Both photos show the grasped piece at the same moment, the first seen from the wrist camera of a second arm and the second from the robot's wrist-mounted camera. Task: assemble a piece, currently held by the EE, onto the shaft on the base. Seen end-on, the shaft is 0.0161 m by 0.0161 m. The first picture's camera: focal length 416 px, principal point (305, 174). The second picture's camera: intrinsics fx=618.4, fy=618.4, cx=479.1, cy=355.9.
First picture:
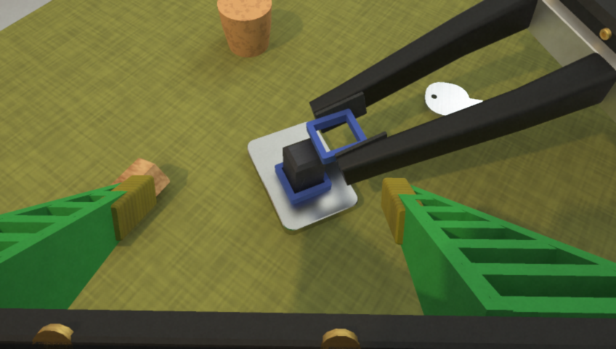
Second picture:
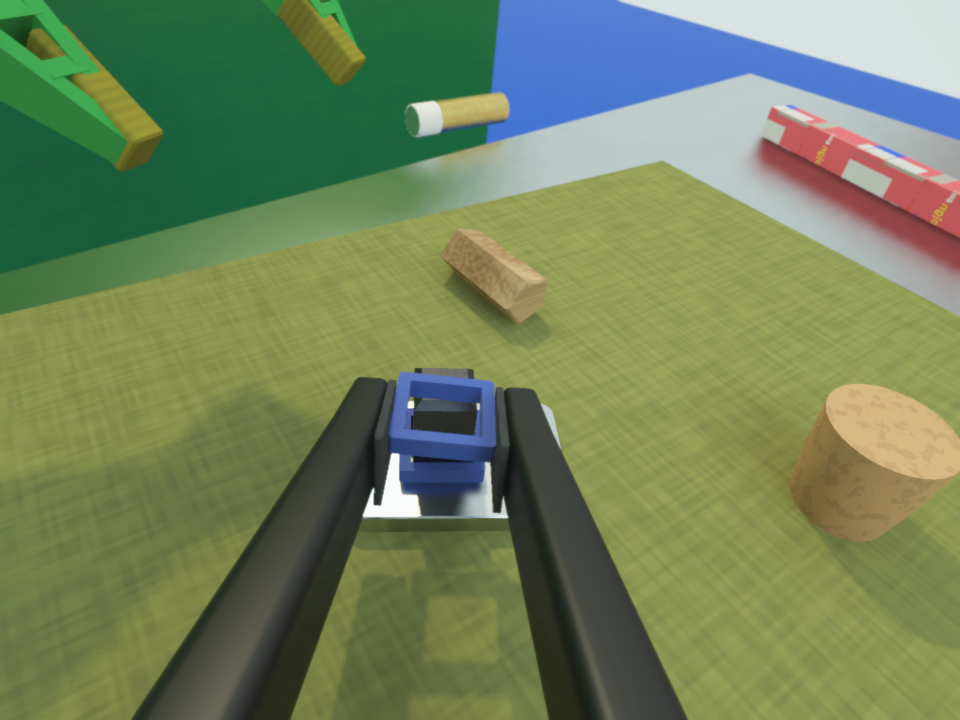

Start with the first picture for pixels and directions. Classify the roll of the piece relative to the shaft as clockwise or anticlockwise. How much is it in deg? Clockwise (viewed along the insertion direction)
clockwise, 4 degrees

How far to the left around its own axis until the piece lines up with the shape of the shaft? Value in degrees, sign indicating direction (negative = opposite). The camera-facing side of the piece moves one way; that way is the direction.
-4

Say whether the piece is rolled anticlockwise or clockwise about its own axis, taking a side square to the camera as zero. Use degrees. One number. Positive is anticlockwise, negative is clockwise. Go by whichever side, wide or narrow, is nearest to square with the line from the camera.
23

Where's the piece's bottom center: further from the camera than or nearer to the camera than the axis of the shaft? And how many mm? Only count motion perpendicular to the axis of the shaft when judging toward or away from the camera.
further, 8 mm

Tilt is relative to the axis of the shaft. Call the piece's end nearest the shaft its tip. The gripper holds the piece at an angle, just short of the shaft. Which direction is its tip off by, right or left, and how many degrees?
Right, 6 degrees
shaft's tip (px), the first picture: (304, 152)
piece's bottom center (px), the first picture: (336, 139)
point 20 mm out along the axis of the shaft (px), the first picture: (305, 126)
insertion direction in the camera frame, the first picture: [-0.03, 0.52, 0.85]
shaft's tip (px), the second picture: (445, 383)
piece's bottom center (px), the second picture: (443, 423)
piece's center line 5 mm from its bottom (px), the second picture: (445, 407)
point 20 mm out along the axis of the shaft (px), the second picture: (449, 323)
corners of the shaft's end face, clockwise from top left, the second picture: (422, 367), (467, 368), (469, 400), (421, 399)
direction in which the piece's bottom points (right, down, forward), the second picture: [-0.13, 0.81, 0.58]
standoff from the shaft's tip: 3 mm
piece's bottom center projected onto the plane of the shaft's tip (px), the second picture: (442, 431)
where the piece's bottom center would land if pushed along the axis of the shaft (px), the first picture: (336, 142)
